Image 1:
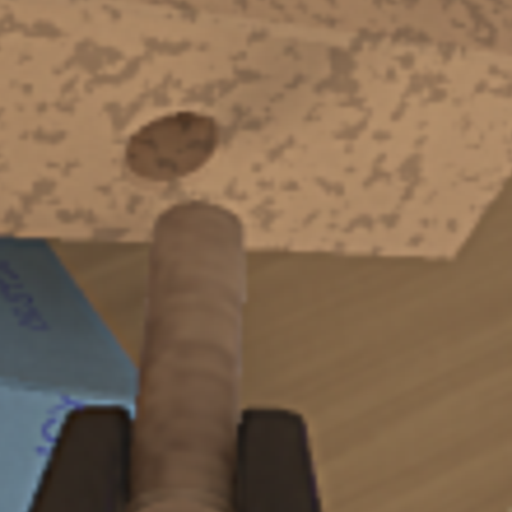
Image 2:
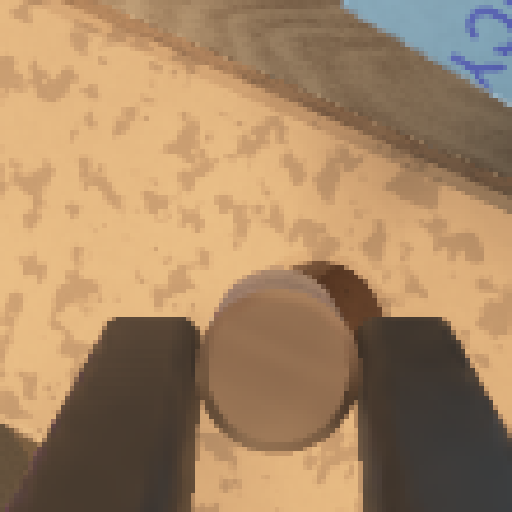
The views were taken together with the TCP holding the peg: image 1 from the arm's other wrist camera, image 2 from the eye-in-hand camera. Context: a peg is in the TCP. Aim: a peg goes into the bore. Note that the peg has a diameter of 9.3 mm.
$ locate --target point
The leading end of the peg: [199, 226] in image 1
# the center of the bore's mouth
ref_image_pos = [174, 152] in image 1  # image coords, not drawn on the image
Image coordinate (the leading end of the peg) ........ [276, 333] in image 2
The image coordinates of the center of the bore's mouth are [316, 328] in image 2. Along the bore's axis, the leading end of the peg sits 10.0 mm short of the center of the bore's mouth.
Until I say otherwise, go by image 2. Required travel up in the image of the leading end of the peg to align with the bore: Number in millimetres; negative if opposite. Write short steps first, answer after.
Tip at [276, 333], bore at [316, 328]
Gap along the axis ≈ 10.0 mm
Pushed straight in, it lands at [316, 324]
Its miss has a component of 3.9 px up in the image
Scale that way ≈ 13.21 px/mm
Offset = 3.9 / 13.21 = 0.3 mm
=> -0.3

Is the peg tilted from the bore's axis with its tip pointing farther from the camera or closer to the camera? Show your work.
Tip at [276, 333]
30 mm back along its center line: [278, 370]
If it were straight, that would be at [118, 365]
The difference has a component of 146.9 px closer to the camera
At about 16.52 px/mm, that's 146.9 / 16.52 = 8.9 mm
Its tail end leans asin(8.9 / 30) = 17° that way, so its tip points farther from the camera
=> farther

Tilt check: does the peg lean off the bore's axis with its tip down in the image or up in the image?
up

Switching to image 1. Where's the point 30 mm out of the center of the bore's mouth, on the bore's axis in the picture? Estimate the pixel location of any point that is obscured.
[256, 393]

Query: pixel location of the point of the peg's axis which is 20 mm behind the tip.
[187, 402]

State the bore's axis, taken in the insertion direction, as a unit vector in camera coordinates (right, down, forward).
[-0.30, -0.64, 0.71]

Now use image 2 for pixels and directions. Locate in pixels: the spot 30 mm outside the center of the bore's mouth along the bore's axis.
[179, 358]

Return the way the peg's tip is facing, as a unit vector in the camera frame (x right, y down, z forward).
[0.00, 0.00, 1.00]

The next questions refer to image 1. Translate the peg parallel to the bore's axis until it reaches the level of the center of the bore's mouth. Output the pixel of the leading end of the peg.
[174, 154]

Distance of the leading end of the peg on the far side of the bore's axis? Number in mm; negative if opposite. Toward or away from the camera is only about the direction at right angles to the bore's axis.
0.3

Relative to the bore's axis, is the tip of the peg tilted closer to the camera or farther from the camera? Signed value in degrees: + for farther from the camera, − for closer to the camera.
4
